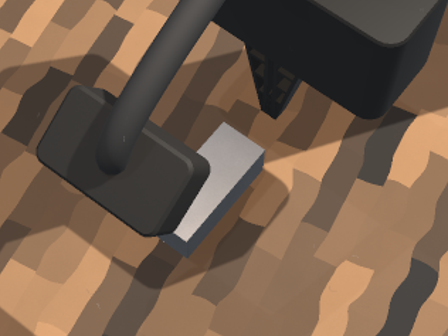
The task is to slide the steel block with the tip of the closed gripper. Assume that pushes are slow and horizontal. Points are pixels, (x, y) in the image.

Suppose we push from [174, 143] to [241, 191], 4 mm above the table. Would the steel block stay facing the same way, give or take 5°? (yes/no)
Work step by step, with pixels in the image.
In the image, it goes mostly right.
The center of mass is at [205, 189]. Projected to the push's height, it's at [205, 195].
The push's line passes above the center of mass.
Pushing right, above the center of mass, turns it clockwise.
Answer: no
